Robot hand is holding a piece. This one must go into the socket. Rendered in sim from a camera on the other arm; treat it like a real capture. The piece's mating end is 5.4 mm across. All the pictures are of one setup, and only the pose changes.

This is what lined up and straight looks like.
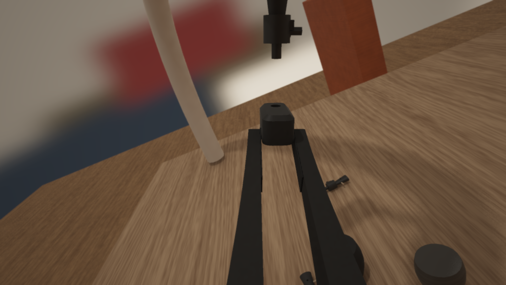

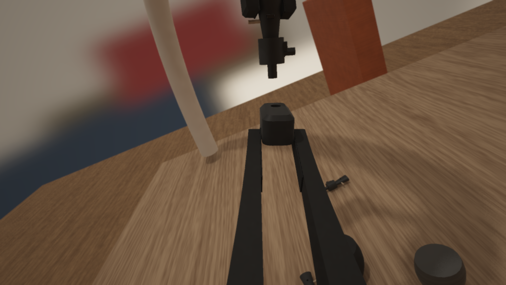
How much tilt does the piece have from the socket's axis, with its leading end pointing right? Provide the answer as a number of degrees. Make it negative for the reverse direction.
4
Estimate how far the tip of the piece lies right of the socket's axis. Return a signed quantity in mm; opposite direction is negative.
-1.9
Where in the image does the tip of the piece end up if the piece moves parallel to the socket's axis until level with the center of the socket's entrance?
(272, 104)
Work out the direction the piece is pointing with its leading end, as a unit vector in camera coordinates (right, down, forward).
[0.07, 0.95, 0.31]
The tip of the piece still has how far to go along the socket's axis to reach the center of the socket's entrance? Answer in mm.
15.3 mm

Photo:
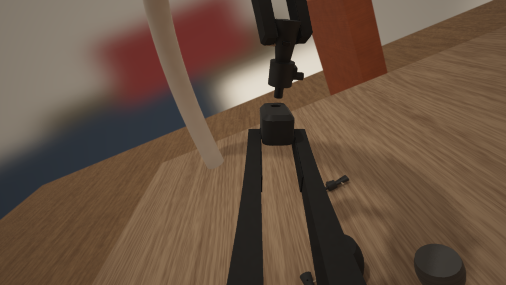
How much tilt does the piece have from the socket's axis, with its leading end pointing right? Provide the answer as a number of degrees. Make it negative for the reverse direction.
-6
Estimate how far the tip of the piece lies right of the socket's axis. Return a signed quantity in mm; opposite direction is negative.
1.4
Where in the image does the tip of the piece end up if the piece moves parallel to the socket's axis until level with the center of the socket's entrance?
(278, 101)
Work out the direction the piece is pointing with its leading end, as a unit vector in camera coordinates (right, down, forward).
[-0.08, 0.88, 0.47]
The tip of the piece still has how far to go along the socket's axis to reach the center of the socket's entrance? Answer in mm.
2.8 mm

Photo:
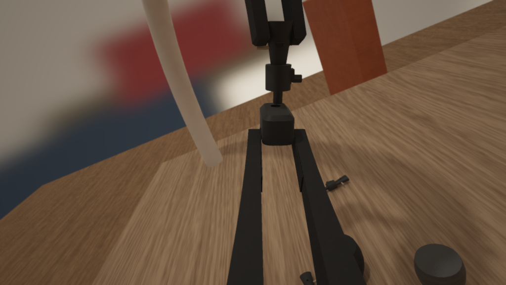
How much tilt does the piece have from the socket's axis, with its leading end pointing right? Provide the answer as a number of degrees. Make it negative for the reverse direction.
0
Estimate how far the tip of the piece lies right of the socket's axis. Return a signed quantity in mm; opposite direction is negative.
1.2
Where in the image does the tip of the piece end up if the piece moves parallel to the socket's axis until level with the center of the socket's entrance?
(277, 105)
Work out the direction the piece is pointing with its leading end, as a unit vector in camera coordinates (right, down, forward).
[0.01, 0.94, 0.35]
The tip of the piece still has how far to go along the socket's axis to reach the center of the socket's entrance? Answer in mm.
1.5 mm

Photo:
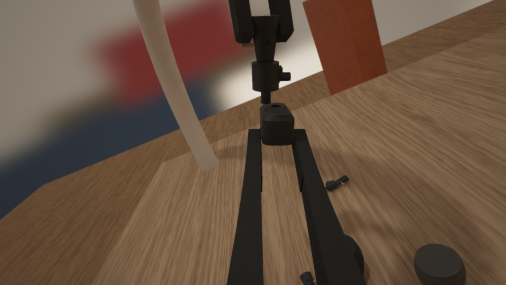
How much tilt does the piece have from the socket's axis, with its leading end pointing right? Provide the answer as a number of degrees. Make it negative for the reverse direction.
1
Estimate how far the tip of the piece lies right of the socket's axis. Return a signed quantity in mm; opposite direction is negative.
-5.6
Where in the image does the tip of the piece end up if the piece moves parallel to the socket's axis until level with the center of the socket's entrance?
(265, 109)
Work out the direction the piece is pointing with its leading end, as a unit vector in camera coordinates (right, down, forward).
[0.03, 0.90, 0.43]
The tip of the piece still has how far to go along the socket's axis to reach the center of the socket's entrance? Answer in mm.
3.7 mm

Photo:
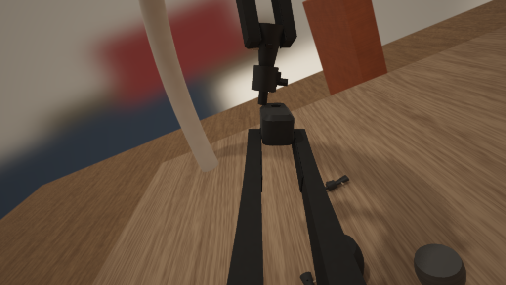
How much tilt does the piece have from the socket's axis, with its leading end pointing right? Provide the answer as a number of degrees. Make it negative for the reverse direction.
-6
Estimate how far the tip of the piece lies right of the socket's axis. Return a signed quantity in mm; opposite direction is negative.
-7.9
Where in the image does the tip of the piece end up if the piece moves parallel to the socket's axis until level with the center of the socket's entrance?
(262, 105)
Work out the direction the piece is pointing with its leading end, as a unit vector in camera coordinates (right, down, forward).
[-0.10, 0.96, 0.26]
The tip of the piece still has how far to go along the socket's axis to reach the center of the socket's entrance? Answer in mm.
0.5 mm

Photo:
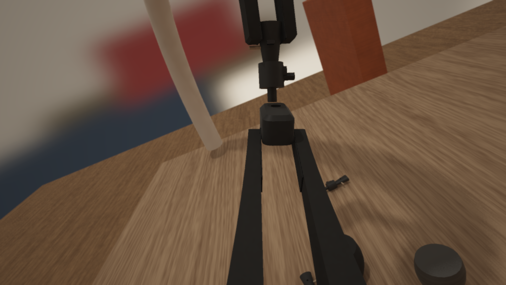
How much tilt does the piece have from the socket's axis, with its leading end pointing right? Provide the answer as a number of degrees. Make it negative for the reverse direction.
3
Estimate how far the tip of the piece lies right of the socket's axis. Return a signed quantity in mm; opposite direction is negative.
-1.9
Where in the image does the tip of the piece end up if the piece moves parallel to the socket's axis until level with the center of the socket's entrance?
(272, 106)
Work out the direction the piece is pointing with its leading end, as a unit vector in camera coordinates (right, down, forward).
[0.05, 0.99, 0.10]
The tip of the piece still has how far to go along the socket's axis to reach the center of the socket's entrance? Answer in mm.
2.5 mm

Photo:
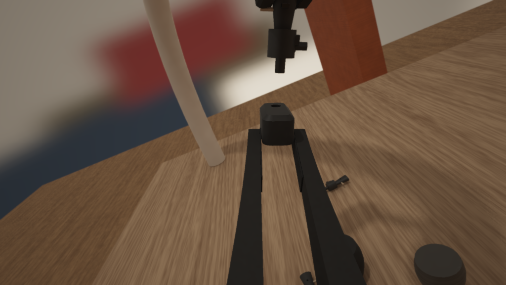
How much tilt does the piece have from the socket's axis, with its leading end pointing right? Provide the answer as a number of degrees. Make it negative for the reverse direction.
-3
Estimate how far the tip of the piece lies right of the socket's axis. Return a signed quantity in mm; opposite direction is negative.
1.9
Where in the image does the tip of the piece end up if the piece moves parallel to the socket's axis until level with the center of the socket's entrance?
(278, 108)
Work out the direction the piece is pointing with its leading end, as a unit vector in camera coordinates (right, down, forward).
[-0.04, 0.93, 0.36]
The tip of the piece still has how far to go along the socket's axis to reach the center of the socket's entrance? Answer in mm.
19.7 mm
